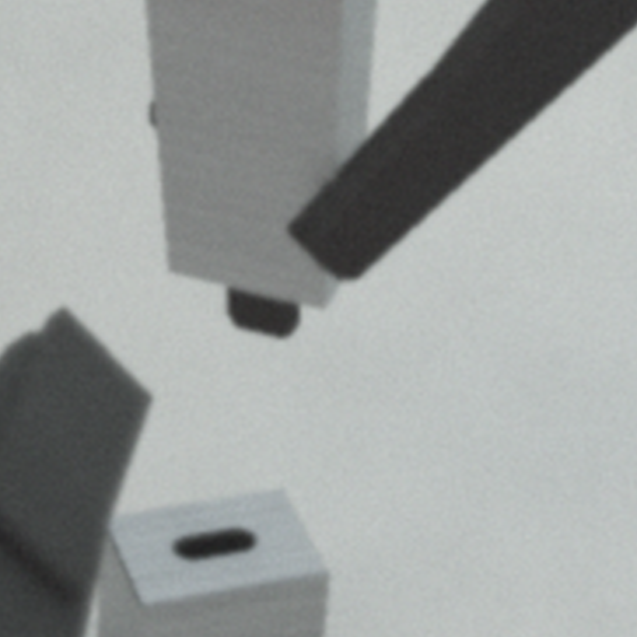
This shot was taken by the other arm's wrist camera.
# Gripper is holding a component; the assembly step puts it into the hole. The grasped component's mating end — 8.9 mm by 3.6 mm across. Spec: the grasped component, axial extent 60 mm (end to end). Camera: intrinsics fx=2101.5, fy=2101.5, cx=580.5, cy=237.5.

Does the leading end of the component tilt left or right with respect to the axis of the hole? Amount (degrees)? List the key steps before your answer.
Leading end at (263, 326)
30 mm back along its center line: (263, 110)
If it were straight, that would be at (280, 93)
The difference has a component of 16.6 px left
At about 9.36 px/mm, that's 16.6 / 9.36 = 1.8 mm
Its tail end leans asin(1.8 / 30) = 3° that way, so its leading end points right
Answer: Right, 3 deg
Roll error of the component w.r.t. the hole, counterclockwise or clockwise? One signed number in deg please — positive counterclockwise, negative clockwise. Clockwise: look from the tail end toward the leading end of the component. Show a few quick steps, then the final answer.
Across its leading end, its midline runs from (233, 319) to (292, 333)
Matched to the hole, that would run from (232, 332) to (293, 319)
So it's rolled about 40° clockwise
Answer: -40
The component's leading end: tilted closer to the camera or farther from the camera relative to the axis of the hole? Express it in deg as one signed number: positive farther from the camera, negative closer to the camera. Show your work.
If it were straight, the component would be seen about 58° from end-on
It's seen about 50° from end-on
Its tail end leans 58 - 50 = 8° closer to the camera, so its leading end points farther from the camera
Answer: 8
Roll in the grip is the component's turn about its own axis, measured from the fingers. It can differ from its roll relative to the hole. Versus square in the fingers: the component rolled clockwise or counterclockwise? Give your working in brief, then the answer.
Across its leading end, its midline runs from (233, 319) to (292, 333)
Square in the fingers, that would run from (244, 310) to (282, 342)
So it's rolled about 32° counterclockwise
Answer: Counterclockwise
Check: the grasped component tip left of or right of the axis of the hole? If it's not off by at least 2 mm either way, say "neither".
Right
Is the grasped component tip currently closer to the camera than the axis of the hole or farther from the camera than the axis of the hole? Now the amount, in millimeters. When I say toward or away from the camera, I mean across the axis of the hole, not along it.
Farther, 3.4 mm
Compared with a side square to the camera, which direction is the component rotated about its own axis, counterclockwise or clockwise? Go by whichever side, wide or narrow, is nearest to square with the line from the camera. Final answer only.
Clockwise
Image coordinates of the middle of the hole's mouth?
(214, 543)
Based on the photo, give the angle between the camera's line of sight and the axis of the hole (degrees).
52 deg
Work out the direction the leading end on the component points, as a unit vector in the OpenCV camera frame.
[-0.09, 0.80, 0.60]
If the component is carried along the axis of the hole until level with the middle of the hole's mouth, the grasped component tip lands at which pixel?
(247, 528)
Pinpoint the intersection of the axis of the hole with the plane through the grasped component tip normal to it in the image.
(228, 340)
